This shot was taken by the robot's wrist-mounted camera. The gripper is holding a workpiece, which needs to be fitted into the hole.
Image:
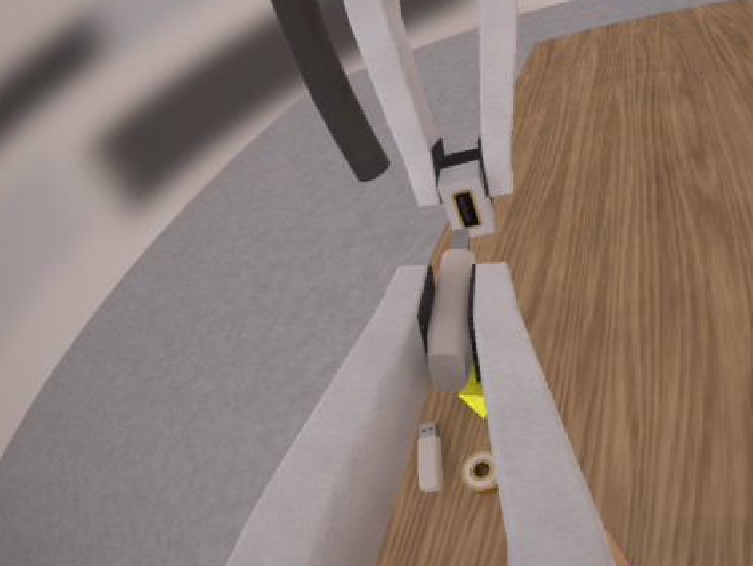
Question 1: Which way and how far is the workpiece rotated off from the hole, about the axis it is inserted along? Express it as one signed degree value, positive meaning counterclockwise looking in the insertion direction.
-13.3°
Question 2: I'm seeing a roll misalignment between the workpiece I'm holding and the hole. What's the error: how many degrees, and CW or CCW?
13.3° CW
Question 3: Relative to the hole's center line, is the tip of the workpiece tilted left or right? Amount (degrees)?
right, 2.9°
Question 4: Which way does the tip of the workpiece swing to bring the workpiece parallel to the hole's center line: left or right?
left
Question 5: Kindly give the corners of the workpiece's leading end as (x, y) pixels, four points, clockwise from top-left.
[453, 229], [469, 229], [470, 263], [456, 263]
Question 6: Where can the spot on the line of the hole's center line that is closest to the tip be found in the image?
[466, 235]
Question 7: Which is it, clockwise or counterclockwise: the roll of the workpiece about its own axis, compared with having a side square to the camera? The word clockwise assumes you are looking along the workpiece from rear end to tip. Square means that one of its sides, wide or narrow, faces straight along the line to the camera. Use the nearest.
counterclockwise
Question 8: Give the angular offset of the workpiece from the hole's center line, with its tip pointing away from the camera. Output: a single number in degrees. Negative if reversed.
2.2
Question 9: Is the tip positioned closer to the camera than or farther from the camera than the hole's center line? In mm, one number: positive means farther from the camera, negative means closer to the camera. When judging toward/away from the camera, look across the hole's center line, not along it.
4.0
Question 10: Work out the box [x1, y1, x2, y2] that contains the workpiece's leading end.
[453, 229, 470, 263]
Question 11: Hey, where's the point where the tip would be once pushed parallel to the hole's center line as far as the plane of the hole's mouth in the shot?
[463, 220]
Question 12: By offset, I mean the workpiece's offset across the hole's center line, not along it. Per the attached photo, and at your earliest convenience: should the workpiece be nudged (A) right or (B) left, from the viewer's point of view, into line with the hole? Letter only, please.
A
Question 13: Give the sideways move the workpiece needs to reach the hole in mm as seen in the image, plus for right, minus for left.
+1.1 mm
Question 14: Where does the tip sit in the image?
[462, 246]
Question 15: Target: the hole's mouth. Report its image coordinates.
[467, 210]
